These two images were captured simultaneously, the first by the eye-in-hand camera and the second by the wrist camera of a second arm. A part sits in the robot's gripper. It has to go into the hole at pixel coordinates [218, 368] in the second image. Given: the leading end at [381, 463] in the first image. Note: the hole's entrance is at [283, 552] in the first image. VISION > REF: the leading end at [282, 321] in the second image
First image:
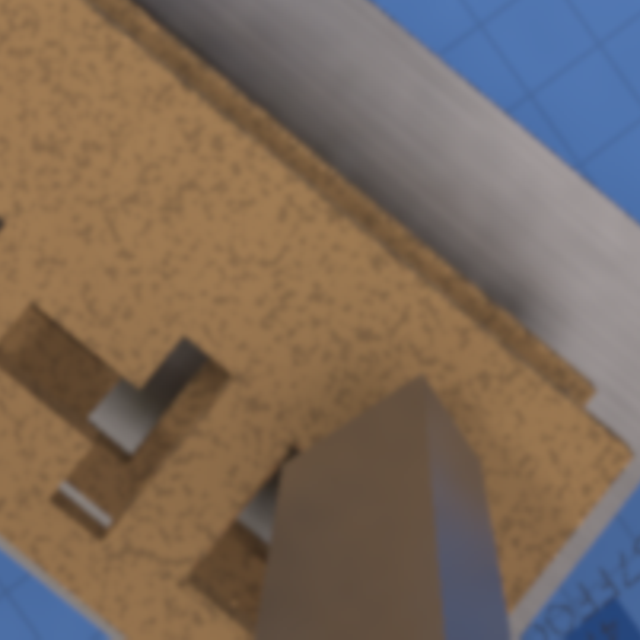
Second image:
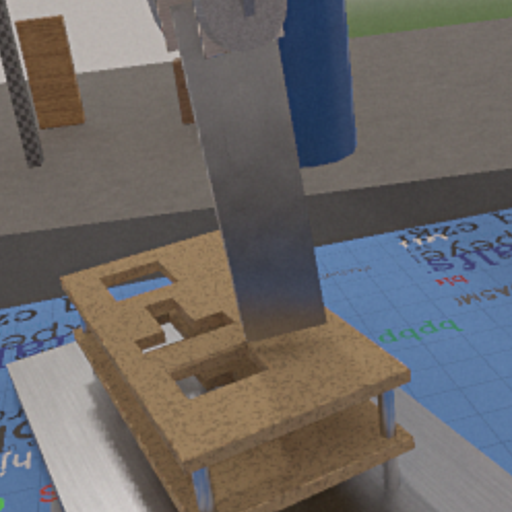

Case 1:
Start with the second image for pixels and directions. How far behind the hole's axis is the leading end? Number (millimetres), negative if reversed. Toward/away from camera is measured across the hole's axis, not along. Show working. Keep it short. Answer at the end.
The second image: leading end at [282, 321], hole at [218, 368]
The first image: leading end at [381, 463], hole at [283, 552]
Let g be the gap along the axis, d the offset away from the second image's camera, and s the offset to the right in the second image
s ≈ 21.3 mm
In the second image it looks 10.8 mm out along the axis: 0.85 g + 0.53 d - 0.03 s = 10.8
In the first image it looks -11.5 mm out along the axis: 0.48 g - 0.75 d - 0.46 s = -11.5
Solving: g = 8.6 mm, d = 7.8 mm
So: 7.8

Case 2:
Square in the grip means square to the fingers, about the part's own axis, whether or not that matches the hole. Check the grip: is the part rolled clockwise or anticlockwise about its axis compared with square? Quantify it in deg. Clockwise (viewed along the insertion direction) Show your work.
Across its leading end, its midline runs from [243, 331] to [321, 311]
Square in the fingers, that would run from [248, 337] to [315, 306]
So it's rolled about 21° clockwise
So: Clockwise, 21 deg

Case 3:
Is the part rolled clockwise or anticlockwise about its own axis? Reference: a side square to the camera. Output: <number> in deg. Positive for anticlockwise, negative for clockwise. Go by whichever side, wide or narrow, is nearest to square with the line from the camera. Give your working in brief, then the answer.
Across its leading end, its midline runs from [243, 331] to [321, 311]
Square to the camera, that would run from [243, 329] to [322, 313]
So it's rolled about 5° anticlockwise
So: 5

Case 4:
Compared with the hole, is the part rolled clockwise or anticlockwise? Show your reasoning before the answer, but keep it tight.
Across its leading end, its midline runs from [243, 331] to [321, 311]
Matched to the hole, that would run from [246, 336] to [317, 307]
So it's rolled about 17° clockwise
So: Clockwise

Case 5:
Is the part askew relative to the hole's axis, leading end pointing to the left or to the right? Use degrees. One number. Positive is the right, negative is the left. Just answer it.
4

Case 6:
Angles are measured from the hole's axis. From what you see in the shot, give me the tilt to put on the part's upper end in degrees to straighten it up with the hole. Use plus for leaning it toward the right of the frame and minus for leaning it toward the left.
4°

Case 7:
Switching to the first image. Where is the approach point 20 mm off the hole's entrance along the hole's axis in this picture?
[279, 634]

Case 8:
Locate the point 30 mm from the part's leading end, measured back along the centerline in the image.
[382, 589]

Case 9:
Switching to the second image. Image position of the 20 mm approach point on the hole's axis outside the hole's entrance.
[208, 310]

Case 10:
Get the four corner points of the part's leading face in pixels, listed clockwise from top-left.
[239, 319], [315, 300], [327, 323], [247, 343]

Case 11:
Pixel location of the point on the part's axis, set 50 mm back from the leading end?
[251, 169]

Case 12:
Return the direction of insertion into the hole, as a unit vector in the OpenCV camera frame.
[0.11, 0.91, 0.40]

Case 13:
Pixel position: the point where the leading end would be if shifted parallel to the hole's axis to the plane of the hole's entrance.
[285, 344]

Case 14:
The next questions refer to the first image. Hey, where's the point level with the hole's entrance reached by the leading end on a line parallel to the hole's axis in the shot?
[378, 436]

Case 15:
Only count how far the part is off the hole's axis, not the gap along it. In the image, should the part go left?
Yes

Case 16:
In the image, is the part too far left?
No

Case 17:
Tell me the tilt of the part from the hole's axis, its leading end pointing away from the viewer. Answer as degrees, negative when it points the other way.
-1
